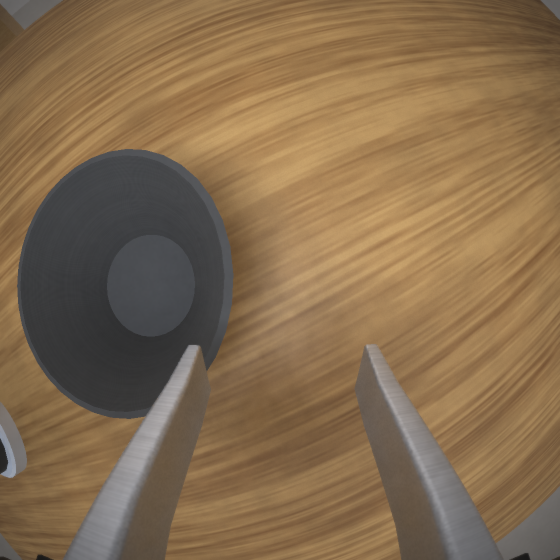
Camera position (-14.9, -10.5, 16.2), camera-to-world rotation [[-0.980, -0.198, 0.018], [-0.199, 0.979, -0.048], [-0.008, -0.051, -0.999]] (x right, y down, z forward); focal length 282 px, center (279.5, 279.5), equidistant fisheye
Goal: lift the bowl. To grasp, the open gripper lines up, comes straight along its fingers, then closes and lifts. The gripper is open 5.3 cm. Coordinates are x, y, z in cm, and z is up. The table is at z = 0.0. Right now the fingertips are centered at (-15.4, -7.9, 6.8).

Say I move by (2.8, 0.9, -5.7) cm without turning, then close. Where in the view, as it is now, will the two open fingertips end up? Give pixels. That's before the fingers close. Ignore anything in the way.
(183, 346) and (278, 348)

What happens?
A finger hits the bowl on the way in.
